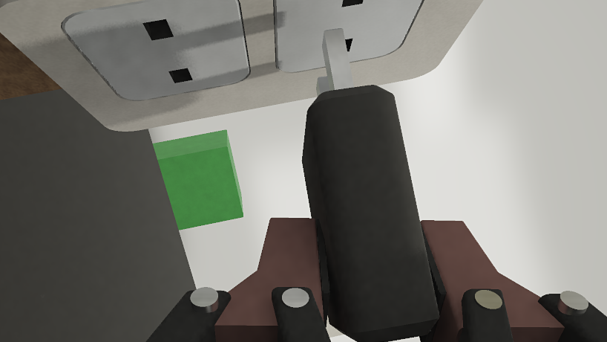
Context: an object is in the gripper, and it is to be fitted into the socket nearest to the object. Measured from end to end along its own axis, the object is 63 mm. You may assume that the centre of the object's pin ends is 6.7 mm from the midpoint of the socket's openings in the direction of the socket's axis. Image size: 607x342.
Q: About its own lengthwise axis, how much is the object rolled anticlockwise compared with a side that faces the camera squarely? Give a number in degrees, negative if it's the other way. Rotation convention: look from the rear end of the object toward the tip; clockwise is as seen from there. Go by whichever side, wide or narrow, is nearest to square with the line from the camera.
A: -10
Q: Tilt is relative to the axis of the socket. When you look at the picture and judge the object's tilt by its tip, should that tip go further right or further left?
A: The tip should go further left.
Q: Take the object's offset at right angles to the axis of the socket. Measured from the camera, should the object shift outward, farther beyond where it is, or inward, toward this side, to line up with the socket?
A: Inward
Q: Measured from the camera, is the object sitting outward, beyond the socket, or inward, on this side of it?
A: Outward
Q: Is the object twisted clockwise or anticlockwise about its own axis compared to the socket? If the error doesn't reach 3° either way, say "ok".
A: ok
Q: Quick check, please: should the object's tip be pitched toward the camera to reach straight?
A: Yes
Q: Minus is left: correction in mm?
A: 6.5 mm
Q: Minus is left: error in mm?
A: -6.5 mm
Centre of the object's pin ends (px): (327, 60)
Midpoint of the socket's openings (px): (347, 23)
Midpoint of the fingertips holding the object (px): (363, 248)
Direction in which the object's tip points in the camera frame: [-0.16, -0.97, 0.16]
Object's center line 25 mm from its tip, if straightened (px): (350, 161)
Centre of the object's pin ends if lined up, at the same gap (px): (354, 50)
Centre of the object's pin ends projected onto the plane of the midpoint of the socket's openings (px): (321, 34)
